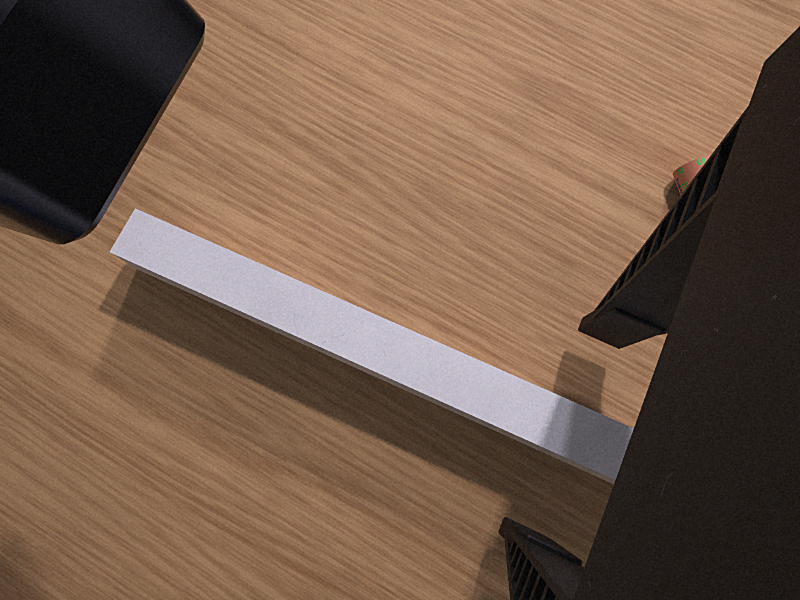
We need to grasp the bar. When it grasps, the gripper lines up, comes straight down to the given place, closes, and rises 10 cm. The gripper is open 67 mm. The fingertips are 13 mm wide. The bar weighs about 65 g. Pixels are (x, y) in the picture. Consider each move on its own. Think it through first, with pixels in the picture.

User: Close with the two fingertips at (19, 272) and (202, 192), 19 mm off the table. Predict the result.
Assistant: Way in: clear.
The fingers overlap it by 2 mm from their tips.
They meet a corner or a slope.
That's too steep for friction to hold.
Answer: It slips out as the fingers close.

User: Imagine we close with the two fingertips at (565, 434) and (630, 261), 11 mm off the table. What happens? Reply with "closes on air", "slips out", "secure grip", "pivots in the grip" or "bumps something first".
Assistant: Way in: a finger hits the bar at (546, 439).
Answer: bumps something first

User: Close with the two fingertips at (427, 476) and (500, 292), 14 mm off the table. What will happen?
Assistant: Way in: clear.
The fingers overlap it by 7 mm from their tips.
Width at the pads: 17 mm
Once gripped, the pads press on it head-on.
Weight: about 65 g
Center of mass: (383, 350), 30 mm horizontally from the middle of where it's gripped
The pads can hold that.
Answer: It's held firmly, and lifts cleanly.

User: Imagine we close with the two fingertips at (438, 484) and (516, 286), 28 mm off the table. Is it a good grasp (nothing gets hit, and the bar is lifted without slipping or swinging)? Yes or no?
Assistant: Way in: clear.
Between the pads: nothing. They close 7 mm short of it.
Answer: No

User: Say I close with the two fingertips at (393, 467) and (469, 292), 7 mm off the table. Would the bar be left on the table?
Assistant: Way in: clear.
The fingers overlap it by 14 mm from their tips.
Width at the pads: 16 mm
Once gripped, the pads press on it head-on.
Weight: about 65 g
Center of mass: (383, 350), 19 mm horizontally from the middle of where it's gripped
The pads can hold that.
Answer: No

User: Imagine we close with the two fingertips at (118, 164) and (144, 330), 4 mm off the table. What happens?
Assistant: Way in: clear.
The fingers overlap it by 17 mm from their tips.
They only catch its edge, so the first finger pushes it aside.
Answer: A finger catches its edge, and pushes it aside.
